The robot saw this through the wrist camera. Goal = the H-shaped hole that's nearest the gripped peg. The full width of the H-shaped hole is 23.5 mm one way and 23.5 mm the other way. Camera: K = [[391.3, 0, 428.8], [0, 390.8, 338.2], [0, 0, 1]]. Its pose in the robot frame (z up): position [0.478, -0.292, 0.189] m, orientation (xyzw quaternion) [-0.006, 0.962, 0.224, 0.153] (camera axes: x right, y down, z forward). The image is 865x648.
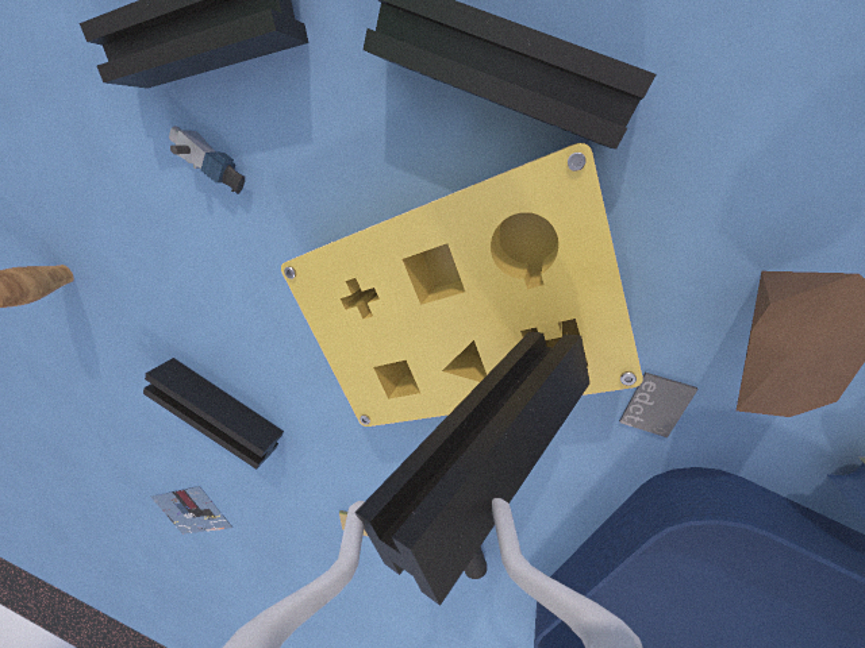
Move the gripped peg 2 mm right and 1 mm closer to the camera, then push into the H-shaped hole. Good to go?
Not yet. That move goes the wrong way. Tilt the gripped peg's rear end 23 degrees right and 9 degrees closer to the camera, pivoting on its leading end. Twist it 5 degrees counterclockwise, as seen from its rear end. Shift the gripped peg 2 mm left and 1 mm closer to the camera. Then push it straight in.
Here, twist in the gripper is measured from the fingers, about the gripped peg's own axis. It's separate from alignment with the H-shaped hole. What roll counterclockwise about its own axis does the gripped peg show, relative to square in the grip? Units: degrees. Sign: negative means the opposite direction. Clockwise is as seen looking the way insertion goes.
23
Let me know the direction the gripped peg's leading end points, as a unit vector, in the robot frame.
[-0.39, -0.17, -0.91]
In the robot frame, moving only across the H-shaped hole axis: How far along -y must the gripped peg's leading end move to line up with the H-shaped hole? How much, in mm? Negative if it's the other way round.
0
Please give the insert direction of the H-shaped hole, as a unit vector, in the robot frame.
[0.00, 0.00, -1.00]
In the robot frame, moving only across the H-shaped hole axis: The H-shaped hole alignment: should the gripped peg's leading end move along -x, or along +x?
+x
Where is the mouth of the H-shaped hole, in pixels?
(554, 348)
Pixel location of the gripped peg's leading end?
(558, 357)
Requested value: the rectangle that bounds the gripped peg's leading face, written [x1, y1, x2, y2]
[529, 332, 589, 382]
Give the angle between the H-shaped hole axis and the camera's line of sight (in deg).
27
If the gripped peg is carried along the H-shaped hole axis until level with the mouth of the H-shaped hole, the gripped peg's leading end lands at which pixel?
(559, 349)
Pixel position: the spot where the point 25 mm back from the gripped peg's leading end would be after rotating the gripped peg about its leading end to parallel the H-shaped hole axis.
(557, 388)
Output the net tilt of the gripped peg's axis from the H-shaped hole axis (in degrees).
25
